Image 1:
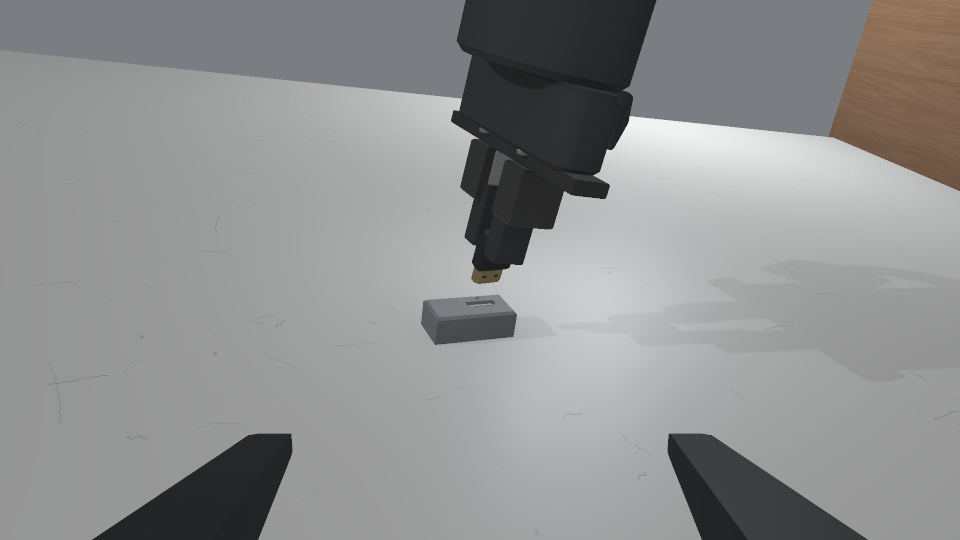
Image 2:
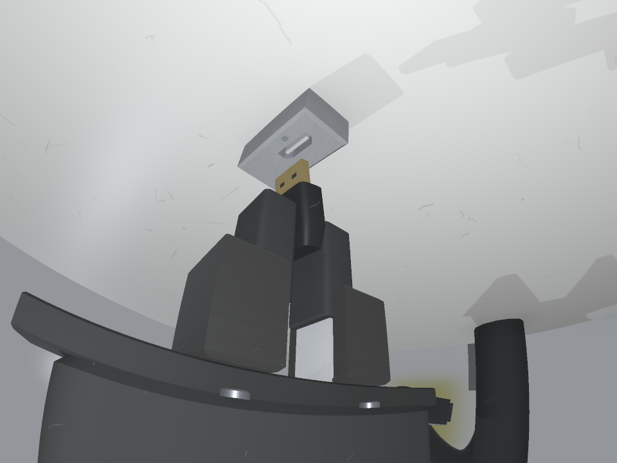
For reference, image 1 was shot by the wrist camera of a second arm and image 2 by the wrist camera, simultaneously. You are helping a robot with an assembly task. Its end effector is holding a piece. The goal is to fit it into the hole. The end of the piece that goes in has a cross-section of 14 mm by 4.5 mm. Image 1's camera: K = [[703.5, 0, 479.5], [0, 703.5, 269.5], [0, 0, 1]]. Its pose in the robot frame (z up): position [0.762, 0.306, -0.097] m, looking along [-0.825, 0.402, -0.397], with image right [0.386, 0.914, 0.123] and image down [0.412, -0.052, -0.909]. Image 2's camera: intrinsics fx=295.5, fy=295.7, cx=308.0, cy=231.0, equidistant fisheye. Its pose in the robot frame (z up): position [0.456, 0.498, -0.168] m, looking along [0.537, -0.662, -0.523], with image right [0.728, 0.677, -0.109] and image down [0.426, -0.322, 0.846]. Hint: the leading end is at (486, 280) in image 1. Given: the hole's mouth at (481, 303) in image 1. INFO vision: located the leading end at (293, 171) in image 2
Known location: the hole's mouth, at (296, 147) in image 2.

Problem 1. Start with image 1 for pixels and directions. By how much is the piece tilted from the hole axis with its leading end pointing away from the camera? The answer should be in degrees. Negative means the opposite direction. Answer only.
+13
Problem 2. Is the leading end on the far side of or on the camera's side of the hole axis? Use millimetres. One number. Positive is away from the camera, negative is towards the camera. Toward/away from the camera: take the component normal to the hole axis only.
+0.4
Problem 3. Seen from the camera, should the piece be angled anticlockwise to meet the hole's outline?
No
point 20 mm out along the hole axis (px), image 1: (486, 264)
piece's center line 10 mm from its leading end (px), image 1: (491, 263)
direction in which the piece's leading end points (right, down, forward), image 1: [-0.22, 0.78, 0.59]
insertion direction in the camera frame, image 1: [-0.12, 0.91, 0.40]
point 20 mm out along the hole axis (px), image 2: (287, 191)
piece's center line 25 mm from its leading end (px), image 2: (298, 245)
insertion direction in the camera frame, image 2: [0.11, -0.85, 0.52]
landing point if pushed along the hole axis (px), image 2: (298, 145)
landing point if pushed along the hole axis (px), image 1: (483, 303)
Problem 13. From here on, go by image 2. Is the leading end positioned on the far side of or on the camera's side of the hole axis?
camera's side
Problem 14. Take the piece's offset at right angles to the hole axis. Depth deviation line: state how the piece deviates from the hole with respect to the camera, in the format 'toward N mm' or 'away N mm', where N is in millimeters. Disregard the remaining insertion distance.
toward 0.8 mm
